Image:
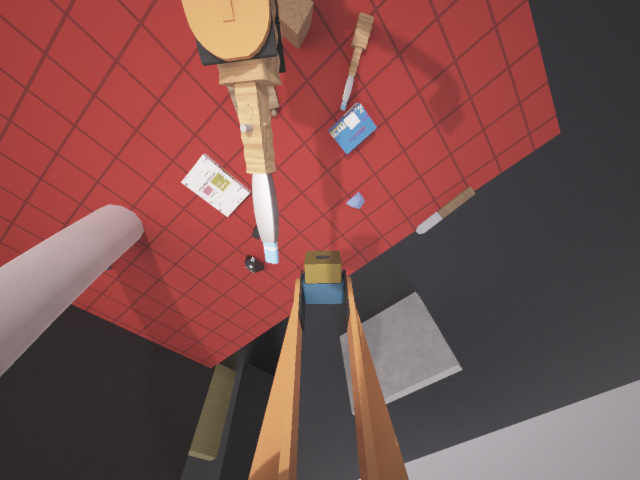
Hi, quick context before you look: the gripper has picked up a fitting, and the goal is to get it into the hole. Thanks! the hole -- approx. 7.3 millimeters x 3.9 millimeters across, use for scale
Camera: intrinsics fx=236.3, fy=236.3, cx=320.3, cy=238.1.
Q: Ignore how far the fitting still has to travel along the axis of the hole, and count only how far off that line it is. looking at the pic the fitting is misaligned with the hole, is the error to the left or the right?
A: to the left

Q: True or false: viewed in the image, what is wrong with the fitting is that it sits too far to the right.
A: False

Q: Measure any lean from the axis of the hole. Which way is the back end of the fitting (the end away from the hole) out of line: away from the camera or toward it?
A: Toward it

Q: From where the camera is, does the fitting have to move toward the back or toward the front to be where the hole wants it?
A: back
